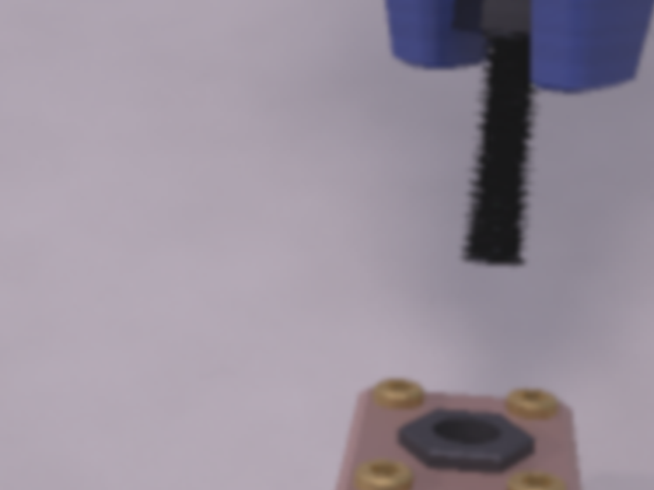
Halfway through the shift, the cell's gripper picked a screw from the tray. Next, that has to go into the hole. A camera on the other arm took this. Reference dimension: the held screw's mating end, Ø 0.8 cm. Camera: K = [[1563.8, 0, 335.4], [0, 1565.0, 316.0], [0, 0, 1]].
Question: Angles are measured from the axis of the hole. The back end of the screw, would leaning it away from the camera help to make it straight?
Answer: No

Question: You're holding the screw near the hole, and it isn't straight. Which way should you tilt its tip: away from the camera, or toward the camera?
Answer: away

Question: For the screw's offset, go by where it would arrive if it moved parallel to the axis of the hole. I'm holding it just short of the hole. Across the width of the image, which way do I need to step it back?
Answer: To the left.

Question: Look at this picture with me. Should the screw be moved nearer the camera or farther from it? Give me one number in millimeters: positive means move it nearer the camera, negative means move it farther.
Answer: +2 mm

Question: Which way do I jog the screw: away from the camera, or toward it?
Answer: toward

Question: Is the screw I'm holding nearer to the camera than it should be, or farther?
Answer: It's farther than it should be.
